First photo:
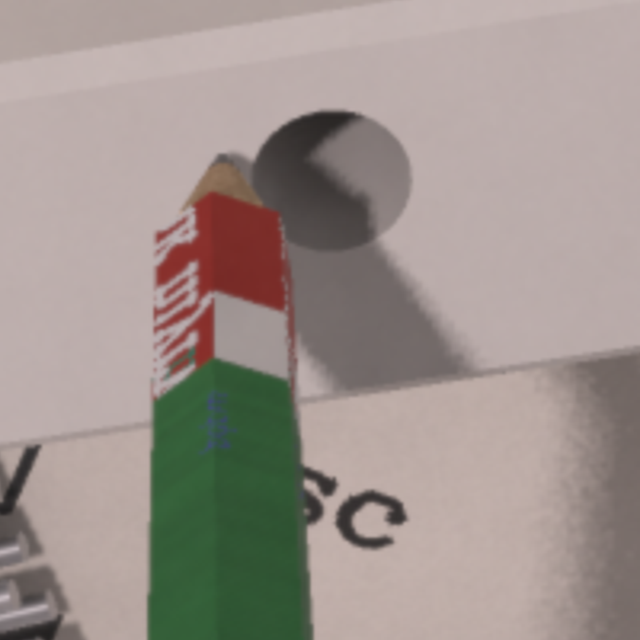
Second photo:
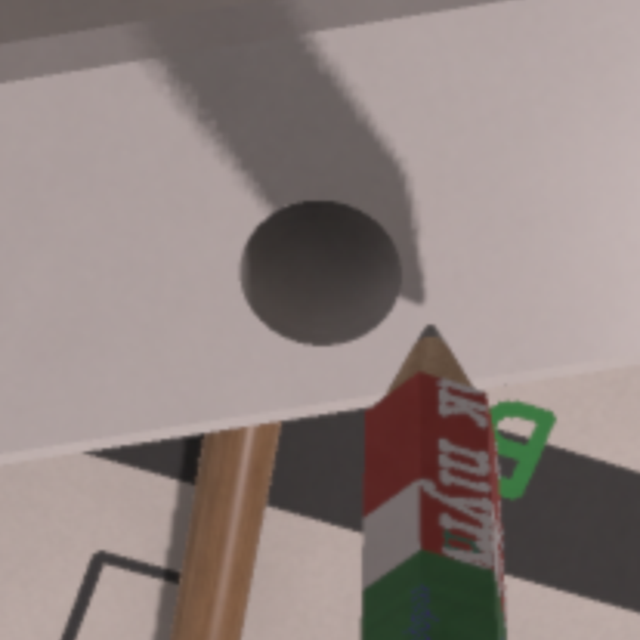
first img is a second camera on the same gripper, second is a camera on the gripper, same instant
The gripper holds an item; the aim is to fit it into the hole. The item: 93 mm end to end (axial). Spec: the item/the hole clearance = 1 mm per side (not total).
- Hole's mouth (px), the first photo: (331, 181)
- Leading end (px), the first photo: (222, 159)
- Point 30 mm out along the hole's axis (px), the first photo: (351, 428)
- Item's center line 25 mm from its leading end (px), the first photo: (226, 349)
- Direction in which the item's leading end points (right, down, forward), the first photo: [-0.05, -0.54, 0.84]
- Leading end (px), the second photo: (430, 330)
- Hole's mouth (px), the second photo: (320, 274)
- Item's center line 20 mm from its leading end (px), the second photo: (432, 488)
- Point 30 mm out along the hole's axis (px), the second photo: (308, 501)
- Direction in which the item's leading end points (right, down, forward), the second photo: [-0.05, -0.59, 0.81]
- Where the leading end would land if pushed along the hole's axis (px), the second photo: (430, 314)
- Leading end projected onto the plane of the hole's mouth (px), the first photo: (222, 142)
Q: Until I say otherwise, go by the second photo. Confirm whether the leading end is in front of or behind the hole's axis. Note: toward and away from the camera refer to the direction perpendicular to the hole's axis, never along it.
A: Behind
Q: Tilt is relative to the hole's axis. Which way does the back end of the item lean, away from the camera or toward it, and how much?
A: Away from the camera, 2 degrees.
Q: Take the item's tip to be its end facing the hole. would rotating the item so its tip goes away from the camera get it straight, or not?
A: yes
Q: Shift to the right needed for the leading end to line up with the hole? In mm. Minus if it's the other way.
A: -7.6
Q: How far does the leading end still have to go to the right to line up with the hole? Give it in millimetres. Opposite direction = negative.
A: -7.6
